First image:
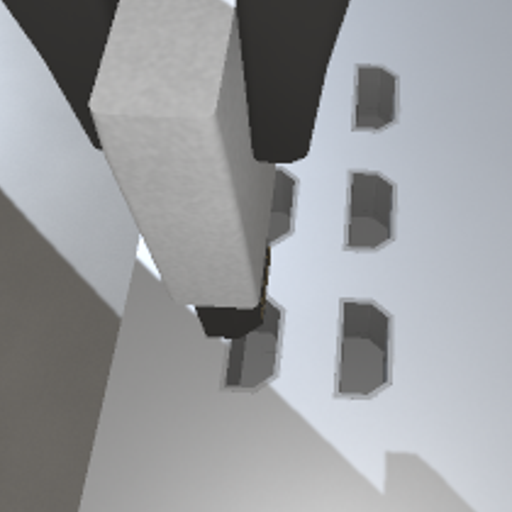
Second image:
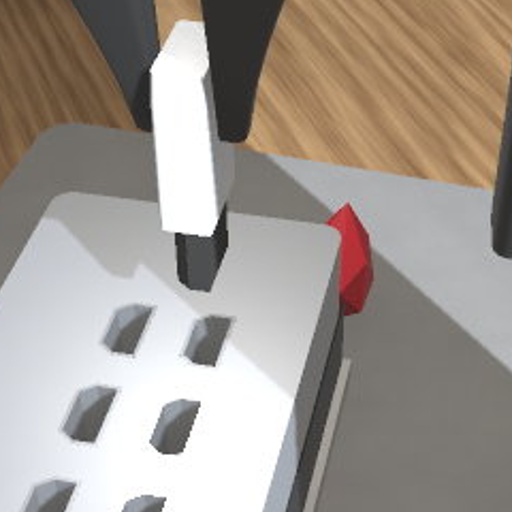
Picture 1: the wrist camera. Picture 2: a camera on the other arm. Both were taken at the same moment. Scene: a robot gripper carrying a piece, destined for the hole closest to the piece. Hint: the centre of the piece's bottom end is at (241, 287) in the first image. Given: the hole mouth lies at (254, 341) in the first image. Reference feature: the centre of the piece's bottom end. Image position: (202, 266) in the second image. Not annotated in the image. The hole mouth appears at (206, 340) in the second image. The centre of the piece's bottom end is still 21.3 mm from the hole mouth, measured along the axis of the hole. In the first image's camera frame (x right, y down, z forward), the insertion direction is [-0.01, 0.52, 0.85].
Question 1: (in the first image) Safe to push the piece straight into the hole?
Yes. It's lined up and straight, so guide it straight in.
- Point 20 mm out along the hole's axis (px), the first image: (241, 291)
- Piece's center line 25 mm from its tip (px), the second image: (196, 171)
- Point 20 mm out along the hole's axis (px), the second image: (202, 271)
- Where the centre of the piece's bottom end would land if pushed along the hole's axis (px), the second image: (206, 340)
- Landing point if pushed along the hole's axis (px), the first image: (254, 340)
